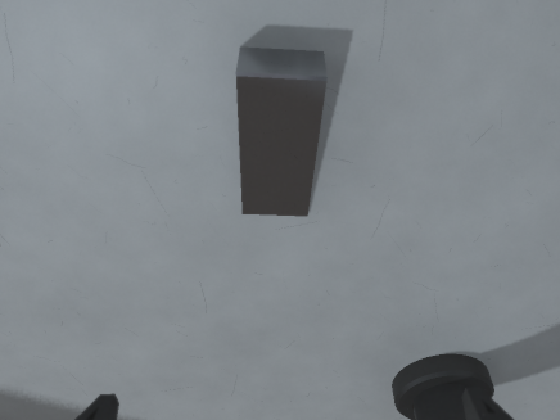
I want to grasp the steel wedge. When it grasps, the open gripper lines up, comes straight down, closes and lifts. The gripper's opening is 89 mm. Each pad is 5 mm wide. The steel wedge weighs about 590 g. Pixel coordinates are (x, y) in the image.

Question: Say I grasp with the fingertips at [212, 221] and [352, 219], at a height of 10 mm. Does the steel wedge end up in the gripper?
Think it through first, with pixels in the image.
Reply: Way in: clear.
Between the pads: nothing. They close 6 mm short of it.
Answer: No
